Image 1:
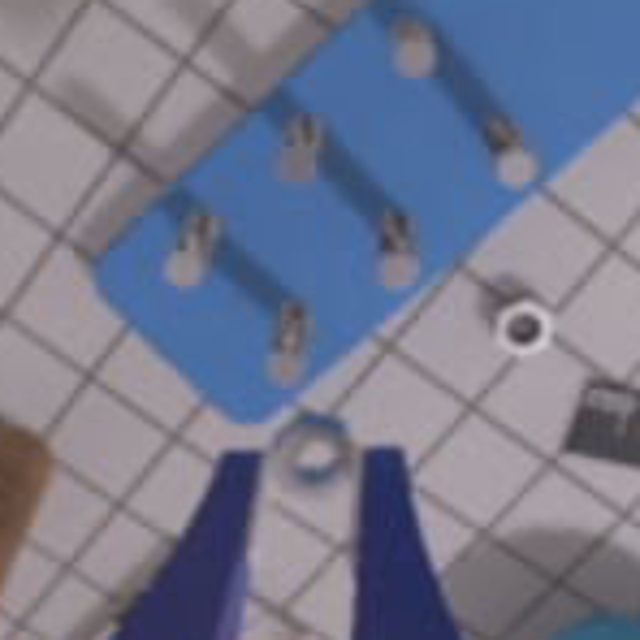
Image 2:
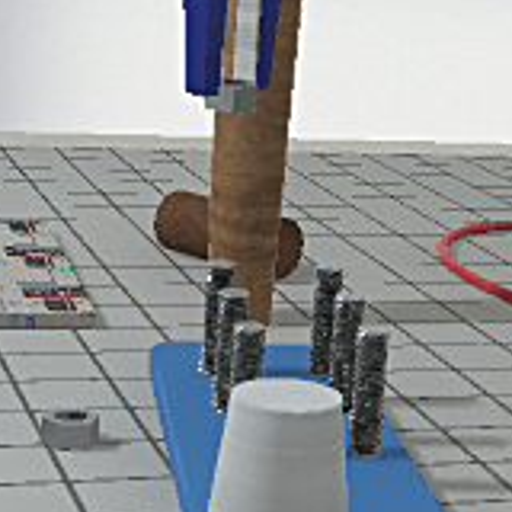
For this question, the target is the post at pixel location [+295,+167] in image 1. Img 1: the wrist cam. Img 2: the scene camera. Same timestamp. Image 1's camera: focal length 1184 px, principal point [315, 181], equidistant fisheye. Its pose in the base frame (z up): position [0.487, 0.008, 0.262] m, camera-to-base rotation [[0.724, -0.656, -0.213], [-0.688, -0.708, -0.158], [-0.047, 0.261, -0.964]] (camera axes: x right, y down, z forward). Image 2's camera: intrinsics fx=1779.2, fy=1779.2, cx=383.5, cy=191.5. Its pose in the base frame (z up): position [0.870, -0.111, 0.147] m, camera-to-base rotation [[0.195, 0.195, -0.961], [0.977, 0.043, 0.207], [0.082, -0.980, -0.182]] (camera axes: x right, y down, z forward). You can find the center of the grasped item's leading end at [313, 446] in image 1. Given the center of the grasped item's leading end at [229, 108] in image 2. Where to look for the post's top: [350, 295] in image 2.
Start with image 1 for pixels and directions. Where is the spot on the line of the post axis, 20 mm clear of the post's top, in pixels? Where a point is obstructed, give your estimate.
[288, 195]

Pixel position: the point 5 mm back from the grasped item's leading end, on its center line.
[313, 459]

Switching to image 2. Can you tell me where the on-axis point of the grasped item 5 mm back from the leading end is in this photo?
[230, 89]

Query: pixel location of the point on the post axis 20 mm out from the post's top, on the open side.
[356, 219]

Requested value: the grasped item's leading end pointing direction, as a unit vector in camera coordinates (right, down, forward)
[-0.08, 0.97, 0.24]

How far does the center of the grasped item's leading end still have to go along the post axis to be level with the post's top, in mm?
43.4 mm

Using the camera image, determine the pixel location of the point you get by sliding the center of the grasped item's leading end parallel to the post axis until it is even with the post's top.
[218, 270]

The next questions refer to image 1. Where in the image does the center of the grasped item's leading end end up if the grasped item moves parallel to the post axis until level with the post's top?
[323, 347]

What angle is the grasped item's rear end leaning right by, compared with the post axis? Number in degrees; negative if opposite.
3

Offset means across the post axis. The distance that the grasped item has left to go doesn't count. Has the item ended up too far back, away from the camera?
Yes

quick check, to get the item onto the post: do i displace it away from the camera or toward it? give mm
toward the camera, 36.7 mm
